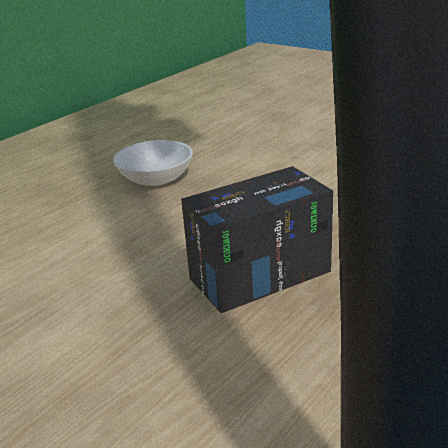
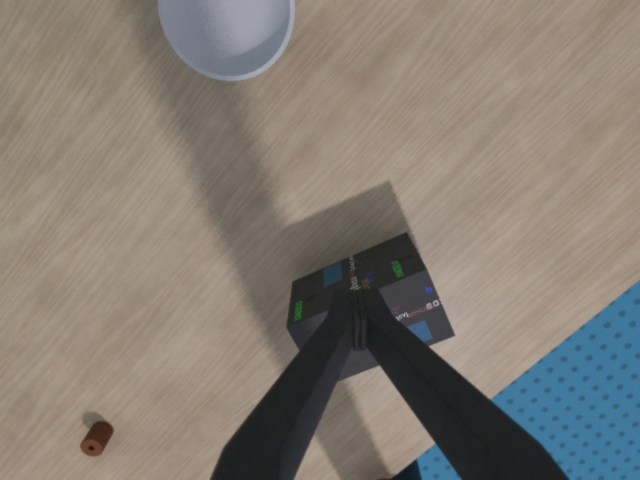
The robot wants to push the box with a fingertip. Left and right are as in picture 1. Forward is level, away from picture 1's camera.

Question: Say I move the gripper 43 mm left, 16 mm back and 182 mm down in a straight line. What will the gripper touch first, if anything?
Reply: Nothing
